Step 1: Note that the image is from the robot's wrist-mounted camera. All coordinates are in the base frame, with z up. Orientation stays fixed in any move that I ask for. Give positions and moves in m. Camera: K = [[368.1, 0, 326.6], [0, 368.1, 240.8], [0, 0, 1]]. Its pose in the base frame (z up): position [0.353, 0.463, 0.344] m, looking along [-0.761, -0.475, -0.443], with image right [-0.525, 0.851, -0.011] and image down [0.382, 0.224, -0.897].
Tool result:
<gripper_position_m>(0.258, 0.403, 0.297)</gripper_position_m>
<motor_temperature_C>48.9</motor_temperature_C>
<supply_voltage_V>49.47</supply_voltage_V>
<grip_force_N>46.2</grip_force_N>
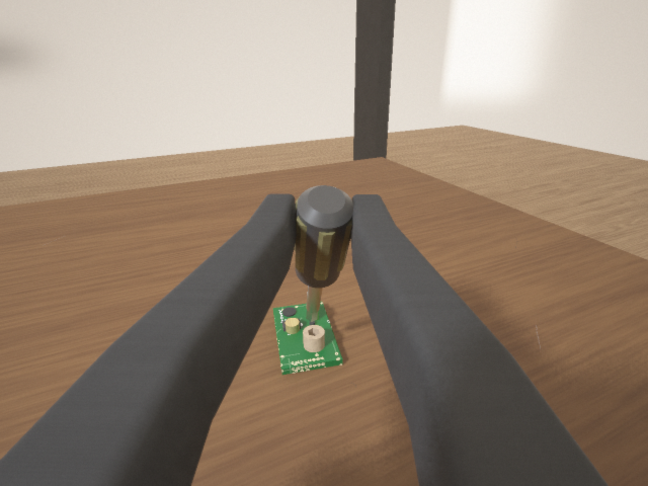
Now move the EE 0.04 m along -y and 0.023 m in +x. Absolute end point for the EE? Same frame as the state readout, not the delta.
(0.281, 0.363, 0.297)

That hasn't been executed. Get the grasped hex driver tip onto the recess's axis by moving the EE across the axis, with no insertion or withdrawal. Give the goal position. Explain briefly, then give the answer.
Now at (0.258, 0.403, 0.297)
Move by (-0.003, -0.001, 0.000)
x: 0.258 - 0.003 = 0.255
y: 0.403 - 0.001 = 0.402
z: 0.297 + 0.000 = 0.297
=> (0.255, 0.402, 0.297)
